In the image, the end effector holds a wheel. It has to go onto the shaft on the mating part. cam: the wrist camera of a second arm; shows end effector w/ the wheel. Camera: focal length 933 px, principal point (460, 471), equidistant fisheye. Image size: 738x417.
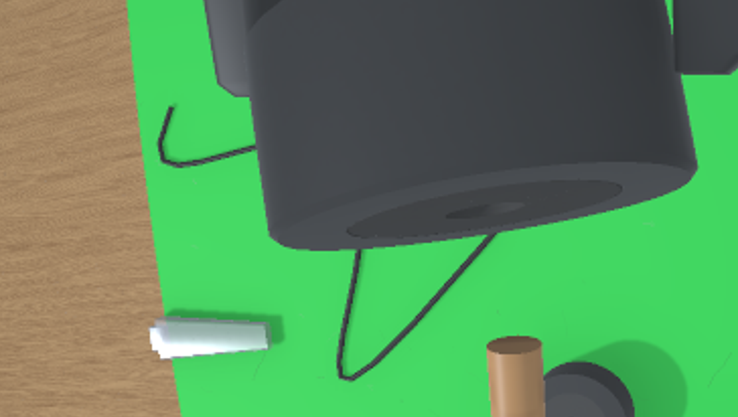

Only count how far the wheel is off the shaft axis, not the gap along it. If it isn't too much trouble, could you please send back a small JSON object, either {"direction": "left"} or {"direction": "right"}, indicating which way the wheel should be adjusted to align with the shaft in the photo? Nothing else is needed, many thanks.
{"direction": "right"}
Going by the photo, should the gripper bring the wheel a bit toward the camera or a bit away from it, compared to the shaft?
A bit away from the camera, 4.8 mm.
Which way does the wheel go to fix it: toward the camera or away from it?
Away from the camera, 4.8 mm.
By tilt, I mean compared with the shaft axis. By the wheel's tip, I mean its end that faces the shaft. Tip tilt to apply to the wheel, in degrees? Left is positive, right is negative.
+5°
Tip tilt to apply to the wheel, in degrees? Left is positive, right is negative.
+5°
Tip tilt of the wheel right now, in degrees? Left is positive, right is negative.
-5°
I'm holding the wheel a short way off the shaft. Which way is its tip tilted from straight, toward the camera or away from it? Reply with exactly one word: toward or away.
toward
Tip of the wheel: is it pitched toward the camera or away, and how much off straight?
Toward, 19°
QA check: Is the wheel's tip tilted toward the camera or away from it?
The tip is tilted 19° toward the camera.
